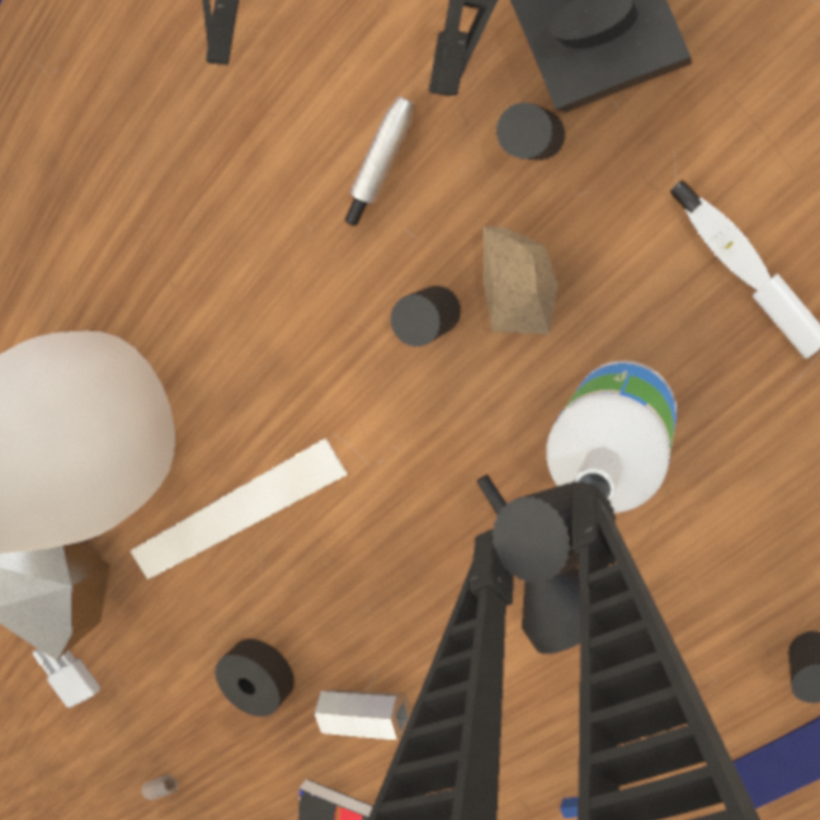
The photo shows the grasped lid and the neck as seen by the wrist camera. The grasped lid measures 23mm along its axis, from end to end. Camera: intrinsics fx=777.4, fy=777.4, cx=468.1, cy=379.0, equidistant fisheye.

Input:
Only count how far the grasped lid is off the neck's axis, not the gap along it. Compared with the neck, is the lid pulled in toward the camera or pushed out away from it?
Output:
Pulled in
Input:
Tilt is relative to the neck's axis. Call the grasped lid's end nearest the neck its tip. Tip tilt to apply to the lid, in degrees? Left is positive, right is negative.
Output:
+20°
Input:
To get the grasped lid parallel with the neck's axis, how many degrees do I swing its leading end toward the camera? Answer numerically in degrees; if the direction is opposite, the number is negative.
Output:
6
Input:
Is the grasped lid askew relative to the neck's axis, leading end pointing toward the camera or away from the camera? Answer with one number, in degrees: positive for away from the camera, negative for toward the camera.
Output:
6
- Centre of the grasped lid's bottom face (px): [580, 520]
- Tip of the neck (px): [593, 489]
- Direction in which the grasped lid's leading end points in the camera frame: [0.56, -0.02, 0.83]
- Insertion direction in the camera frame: [0.30, -0.25, 0.92]
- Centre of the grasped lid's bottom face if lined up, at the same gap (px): [572, 538]
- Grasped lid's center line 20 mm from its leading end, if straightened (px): [563, 560]
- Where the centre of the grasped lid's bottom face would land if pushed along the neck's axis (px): [600, 472]
